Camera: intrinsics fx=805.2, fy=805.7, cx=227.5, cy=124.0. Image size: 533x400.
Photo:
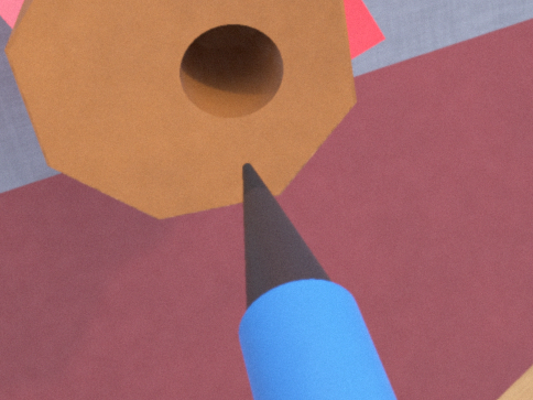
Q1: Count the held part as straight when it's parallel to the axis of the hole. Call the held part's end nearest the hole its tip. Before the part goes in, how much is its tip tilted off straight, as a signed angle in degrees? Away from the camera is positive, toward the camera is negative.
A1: -5°
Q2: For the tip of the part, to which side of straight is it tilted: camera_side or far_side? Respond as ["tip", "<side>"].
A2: ["tip", "camera_side"]
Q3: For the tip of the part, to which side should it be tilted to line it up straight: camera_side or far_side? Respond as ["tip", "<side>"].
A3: ["tip", "far_side"]
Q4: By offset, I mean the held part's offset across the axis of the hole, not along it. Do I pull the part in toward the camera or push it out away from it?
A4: Pull it in toward the camera, 6.2 mm.
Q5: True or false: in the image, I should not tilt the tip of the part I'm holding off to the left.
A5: True
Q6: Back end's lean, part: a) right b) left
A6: a
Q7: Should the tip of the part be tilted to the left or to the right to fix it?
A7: The tip should be tilted to the right.
